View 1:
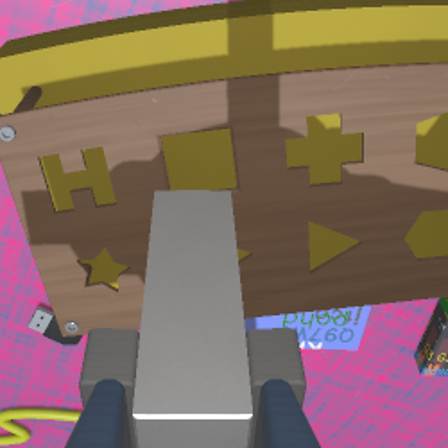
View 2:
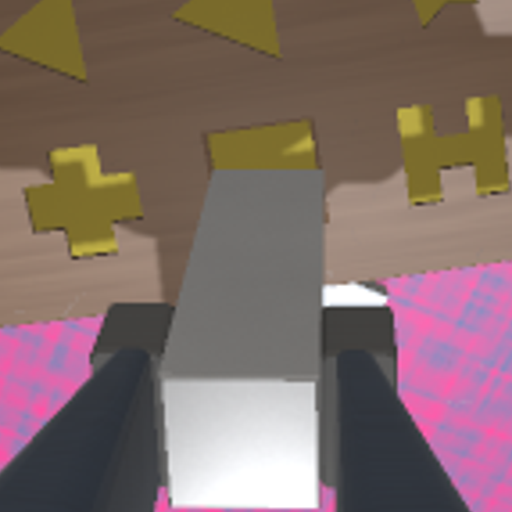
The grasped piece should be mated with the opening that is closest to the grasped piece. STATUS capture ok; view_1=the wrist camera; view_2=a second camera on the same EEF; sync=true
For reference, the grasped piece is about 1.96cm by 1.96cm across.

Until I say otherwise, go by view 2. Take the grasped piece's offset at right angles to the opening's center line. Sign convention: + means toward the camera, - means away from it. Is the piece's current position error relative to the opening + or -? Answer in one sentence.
The error is +.
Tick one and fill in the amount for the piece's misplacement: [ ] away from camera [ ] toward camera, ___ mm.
Toward camera, 3 mm
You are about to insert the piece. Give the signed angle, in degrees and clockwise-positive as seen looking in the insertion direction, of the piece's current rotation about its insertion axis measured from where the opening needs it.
+8°
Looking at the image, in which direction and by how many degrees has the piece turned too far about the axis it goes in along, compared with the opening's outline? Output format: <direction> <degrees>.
clockwise 8
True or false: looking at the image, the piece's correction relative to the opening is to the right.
False
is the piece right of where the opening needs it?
yes
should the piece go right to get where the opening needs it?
no
